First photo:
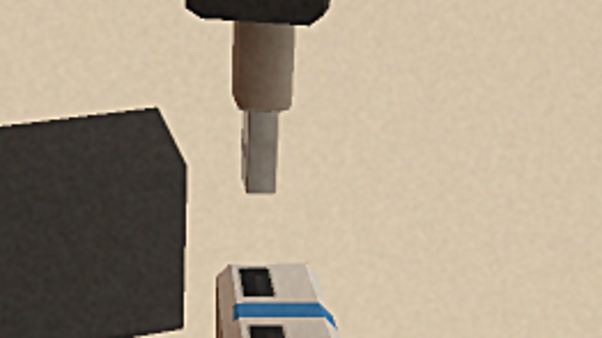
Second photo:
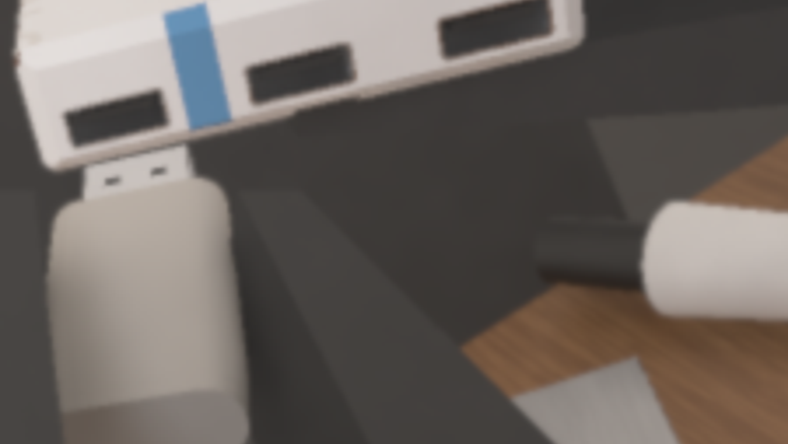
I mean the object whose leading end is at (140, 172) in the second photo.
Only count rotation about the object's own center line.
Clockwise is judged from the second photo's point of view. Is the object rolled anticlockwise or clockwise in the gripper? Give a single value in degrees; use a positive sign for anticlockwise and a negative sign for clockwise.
16
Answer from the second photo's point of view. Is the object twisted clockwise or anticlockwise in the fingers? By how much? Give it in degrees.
16 degrees anticlockwise
